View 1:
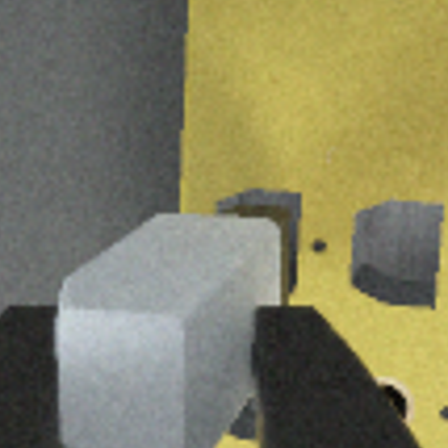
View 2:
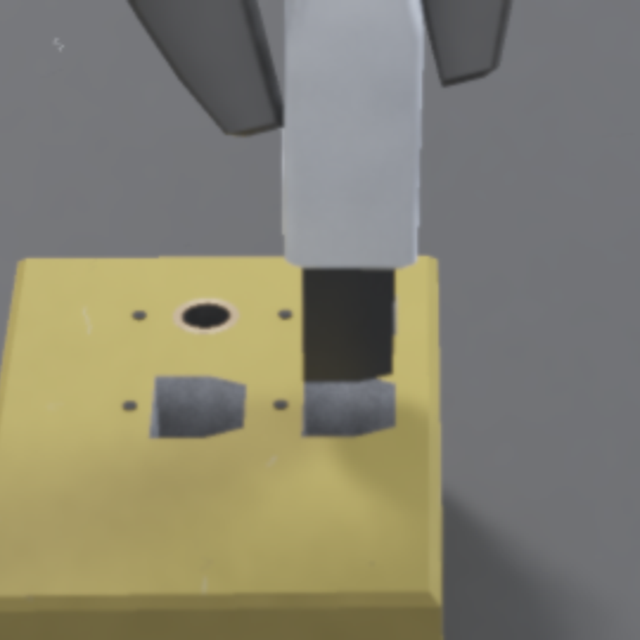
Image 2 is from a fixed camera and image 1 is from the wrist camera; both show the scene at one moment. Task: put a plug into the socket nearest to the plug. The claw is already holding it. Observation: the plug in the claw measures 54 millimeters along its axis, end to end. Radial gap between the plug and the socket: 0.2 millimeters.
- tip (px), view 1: (247, 255)
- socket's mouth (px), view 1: (256, 240)
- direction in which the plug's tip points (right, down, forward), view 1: [0.27, -0.23, 0.93]
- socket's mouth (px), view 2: (349, 405)
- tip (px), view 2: (346, 356)
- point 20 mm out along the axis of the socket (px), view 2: (345, 271)
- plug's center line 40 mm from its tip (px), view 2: (352, 68)
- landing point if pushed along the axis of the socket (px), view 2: (348, 402)
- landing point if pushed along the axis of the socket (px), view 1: (257, 246)
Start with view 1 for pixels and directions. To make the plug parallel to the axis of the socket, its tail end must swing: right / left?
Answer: right
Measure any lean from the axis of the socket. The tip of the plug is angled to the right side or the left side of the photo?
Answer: It is angled to the right side.
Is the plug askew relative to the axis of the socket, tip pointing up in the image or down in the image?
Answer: up
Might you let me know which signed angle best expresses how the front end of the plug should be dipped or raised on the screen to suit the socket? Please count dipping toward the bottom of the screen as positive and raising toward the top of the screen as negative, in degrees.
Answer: +3°
